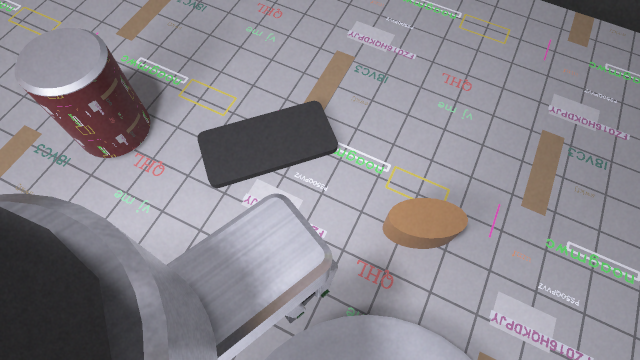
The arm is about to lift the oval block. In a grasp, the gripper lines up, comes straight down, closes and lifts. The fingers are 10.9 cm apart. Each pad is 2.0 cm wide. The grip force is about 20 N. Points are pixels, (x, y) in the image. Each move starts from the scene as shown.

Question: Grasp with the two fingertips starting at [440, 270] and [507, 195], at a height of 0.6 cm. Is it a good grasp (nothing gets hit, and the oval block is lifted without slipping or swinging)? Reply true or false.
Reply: false

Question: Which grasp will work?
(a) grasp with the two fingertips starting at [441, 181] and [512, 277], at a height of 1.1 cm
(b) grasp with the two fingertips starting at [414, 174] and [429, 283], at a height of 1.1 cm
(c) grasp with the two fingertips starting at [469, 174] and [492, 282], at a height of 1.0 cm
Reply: (b)

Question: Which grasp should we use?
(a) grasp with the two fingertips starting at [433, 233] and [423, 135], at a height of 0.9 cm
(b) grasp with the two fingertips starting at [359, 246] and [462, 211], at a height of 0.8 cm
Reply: (b)
